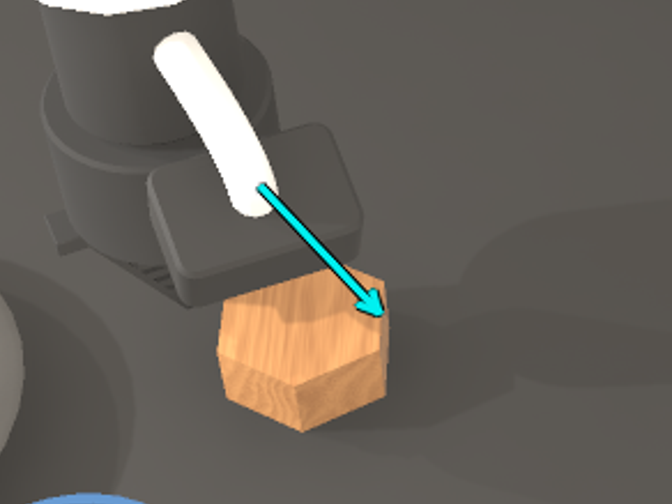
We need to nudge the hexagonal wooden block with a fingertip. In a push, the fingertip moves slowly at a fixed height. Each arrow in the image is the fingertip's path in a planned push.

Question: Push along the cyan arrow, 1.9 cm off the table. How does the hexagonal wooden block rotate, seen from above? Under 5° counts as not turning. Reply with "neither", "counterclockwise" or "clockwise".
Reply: clockwise
